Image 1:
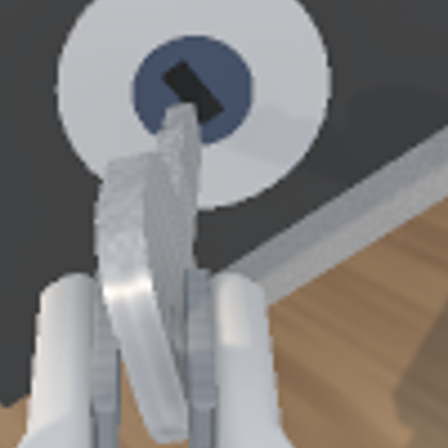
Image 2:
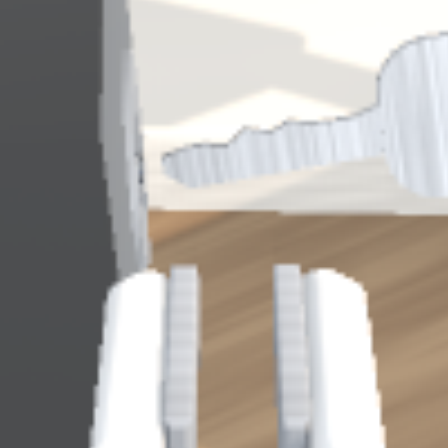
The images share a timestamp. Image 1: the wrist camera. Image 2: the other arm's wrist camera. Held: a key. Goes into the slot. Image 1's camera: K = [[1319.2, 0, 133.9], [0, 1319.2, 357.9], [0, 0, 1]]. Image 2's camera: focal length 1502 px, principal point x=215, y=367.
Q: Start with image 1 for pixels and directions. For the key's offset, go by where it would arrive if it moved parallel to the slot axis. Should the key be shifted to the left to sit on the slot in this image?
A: No

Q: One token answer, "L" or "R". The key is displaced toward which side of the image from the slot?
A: L

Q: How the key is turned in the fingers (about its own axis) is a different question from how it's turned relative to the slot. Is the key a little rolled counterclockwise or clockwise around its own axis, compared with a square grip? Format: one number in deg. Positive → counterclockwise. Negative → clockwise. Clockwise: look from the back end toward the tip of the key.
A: +14.5

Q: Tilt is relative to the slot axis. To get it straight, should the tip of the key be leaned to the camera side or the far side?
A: Lean it 6.1° to the camera side.

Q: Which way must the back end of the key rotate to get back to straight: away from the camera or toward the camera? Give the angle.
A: Away from the camera, 6.1°

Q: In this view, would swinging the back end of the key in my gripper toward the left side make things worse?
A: Yes

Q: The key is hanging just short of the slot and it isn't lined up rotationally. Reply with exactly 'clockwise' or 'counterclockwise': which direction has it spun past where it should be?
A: clockwise
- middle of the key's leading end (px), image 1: x=183, y=113
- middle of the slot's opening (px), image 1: x=192, y=93
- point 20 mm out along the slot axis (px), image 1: x=199, y=190
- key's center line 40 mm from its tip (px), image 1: x=157, y=304
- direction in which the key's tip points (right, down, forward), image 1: [0.08, -0.53, 0.84]
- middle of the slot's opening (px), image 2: x=140, y=160
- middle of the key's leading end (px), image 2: x=163, y=164
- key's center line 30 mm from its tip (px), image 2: x=392, y=124
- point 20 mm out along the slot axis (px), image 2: x=292, y=149
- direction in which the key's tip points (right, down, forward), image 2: [-0.98, 0.16, 0.09]
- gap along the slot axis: 3.0 mm
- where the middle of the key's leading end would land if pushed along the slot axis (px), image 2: x=140, y=166
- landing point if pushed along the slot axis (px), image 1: x=182, y=100

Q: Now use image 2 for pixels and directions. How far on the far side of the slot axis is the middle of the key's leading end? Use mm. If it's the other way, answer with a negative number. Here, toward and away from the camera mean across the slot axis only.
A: -1.1

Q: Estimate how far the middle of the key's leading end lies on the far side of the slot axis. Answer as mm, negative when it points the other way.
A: -1.1
